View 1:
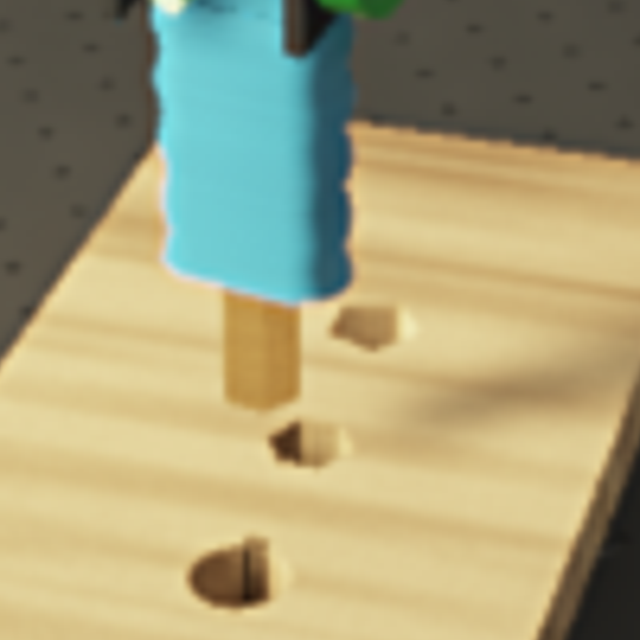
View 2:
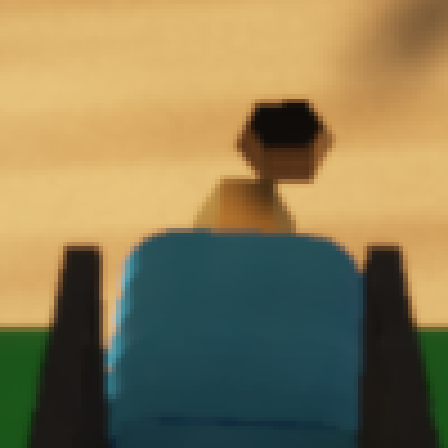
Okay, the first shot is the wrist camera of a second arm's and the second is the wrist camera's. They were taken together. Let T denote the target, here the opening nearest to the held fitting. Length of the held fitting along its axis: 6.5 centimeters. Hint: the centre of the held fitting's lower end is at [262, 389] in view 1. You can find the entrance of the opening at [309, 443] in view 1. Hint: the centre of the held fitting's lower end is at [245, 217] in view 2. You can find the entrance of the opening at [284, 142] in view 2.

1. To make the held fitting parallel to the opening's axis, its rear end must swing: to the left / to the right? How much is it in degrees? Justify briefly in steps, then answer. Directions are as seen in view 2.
Leading end at [245, 217]
20 mm back along its center line: [240, 347]
If it were straight, that would be at [234, 344]
The difference has a component of 6.8 px to the right
At about 17.05 px/mm, that's 6.8 / 17.05 = 0.4 mm
Its rear end leans asin(0.4 / 20) = 1° that way, so its leading end points to the left
Answer: 1° left
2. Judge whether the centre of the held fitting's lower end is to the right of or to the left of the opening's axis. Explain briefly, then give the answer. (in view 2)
Leading end at [245, 217], opening at [284, 142]
Gap along the axis ≈ 6.7 mm
Pushed straight in, it lands at [247, 182]
Its miss has a component of 34.1 px to the left
Scale that way ≈ 14.03 px/mm
Offset = 34.1 / 14.03 = 2.4 mm
Answer: left
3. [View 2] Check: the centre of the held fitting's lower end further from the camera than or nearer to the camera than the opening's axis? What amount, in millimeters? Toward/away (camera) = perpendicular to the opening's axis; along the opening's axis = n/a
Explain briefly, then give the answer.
View 2: leading end at [245, 217], opening at [284, 142]
View 1: leading end at [262, 389], opening at [309, 443]
Let g be the gap along the axis, d the offset away from view 2's camera, and s the offset to the right in view 2
s ≈ -2.4 mm
In view 2 it looks 5.2 mm out along the axis: 0.33 g + 0.94 d + 0.03 s = 5.2
In view 1 it looks 4.4 mm out along the axis: 0.81 g - 0.52 d - 0.26 s = 4.4
Solving: g = 6.7 mm, d = 3.2 mm
Answer: 3.2 mm further
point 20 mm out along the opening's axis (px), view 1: [303, 231]
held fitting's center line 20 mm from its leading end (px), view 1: [257, 172]
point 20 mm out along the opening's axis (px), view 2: [280, 252]
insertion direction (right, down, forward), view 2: [0.00, -0.48, 0.87]
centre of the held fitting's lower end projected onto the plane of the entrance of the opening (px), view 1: [264, 458]
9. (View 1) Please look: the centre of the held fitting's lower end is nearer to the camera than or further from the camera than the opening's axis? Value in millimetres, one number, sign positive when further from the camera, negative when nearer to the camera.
-1.8
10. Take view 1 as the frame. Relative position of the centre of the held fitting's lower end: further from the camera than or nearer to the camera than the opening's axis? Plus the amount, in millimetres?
1.8 mm nearer
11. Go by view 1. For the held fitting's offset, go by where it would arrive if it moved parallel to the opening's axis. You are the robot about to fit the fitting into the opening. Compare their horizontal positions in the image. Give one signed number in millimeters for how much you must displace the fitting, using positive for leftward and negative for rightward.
-3.6 mm
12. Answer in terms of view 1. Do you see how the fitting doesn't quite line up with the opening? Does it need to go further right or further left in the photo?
It needs to go further right.
